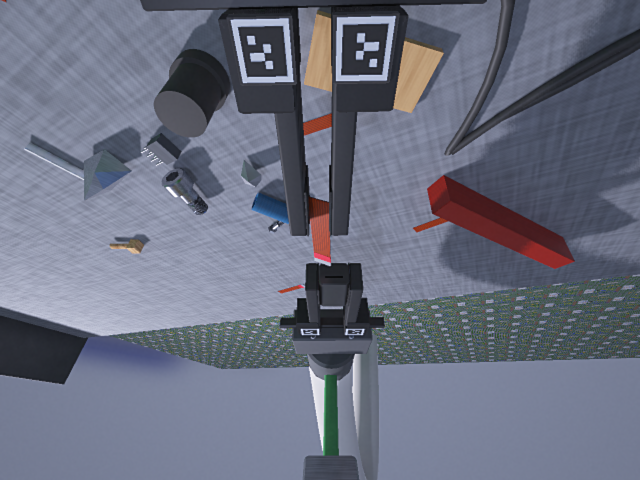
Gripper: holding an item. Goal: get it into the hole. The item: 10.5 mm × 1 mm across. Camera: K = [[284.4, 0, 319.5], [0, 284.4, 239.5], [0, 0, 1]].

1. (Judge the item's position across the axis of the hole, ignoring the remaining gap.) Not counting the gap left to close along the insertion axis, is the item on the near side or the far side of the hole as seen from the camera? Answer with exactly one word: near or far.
far
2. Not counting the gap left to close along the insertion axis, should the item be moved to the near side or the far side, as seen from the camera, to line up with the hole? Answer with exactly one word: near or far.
near
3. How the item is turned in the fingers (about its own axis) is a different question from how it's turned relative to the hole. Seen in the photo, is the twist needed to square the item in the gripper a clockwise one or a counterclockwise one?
It's a counterclockwise twist.
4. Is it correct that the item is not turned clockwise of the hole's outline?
No
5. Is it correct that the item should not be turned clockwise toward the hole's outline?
Yes
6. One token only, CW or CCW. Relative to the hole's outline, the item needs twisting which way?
CCW
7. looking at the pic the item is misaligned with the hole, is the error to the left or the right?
to the left
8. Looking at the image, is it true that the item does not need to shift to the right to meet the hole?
No
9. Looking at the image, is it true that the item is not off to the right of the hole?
Yes
